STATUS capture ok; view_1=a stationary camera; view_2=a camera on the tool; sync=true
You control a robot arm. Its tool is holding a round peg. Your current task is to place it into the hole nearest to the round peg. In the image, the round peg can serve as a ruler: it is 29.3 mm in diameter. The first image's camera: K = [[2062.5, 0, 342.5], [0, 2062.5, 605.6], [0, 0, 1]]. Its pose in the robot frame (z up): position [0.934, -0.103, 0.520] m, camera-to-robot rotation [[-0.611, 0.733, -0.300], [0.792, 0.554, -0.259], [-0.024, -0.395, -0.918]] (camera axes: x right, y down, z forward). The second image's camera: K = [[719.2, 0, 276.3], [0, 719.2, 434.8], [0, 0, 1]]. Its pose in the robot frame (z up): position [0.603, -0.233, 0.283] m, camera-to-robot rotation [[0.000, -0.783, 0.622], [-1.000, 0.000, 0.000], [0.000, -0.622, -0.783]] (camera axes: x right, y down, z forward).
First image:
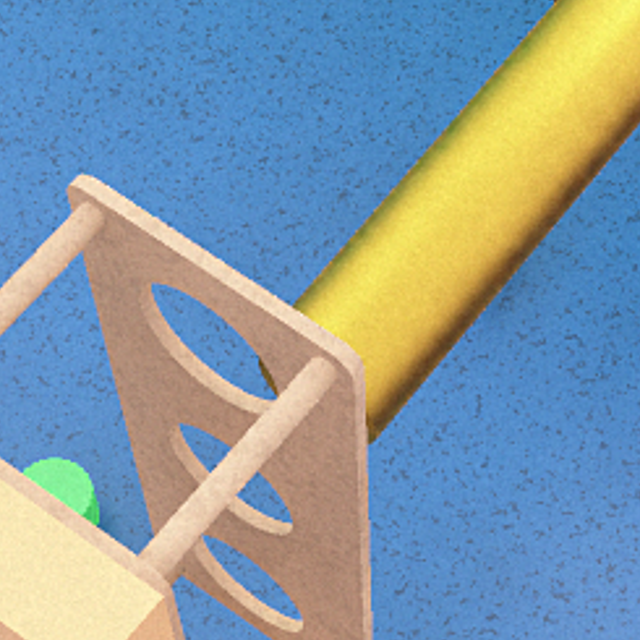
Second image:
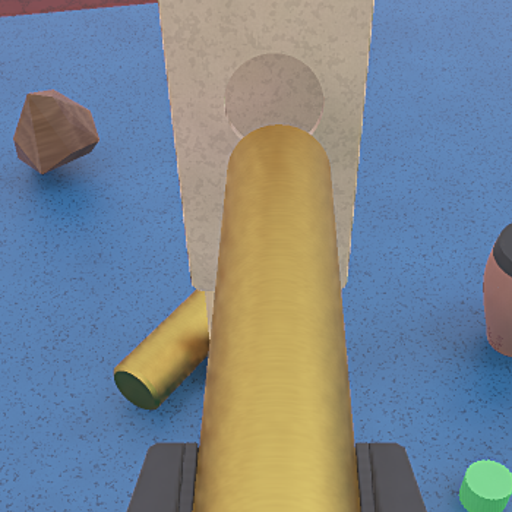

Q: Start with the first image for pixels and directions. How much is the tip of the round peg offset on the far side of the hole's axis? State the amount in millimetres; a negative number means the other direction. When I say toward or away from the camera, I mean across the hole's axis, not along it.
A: 8.0
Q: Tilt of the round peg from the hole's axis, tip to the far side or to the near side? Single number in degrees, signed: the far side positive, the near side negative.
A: 3
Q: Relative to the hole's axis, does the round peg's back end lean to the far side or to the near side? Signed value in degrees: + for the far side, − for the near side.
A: -3
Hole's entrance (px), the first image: (240, 468)
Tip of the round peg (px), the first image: (309, 400)
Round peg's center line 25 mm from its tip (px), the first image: (388, 308)
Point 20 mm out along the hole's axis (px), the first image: (306, 393)
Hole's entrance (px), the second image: (273, 105)
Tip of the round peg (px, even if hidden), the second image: (278, 171)
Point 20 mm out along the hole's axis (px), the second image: (273, 140)
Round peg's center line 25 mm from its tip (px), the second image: (278, 220)
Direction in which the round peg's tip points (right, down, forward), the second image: [0.01, -0.75, 0.66]
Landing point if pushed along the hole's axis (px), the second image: (278, 131)
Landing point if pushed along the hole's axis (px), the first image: (237, 483)
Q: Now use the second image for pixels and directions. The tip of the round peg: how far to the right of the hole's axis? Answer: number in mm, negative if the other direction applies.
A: 1.5
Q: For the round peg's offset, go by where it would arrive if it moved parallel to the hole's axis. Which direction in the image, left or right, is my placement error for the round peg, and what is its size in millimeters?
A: Right, 1.5 mm
